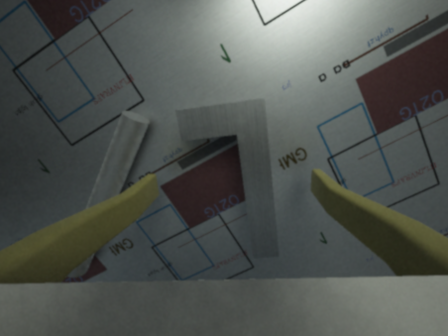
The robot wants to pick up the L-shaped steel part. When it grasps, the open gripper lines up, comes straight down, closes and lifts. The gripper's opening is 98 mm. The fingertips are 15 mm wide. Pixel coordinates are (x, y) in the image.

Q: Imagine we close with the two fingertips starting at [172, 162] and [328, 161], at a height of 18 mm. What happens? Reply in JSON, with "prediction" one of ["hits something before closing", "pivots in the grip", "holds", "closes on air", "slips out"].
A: {"prediction": "holds"}
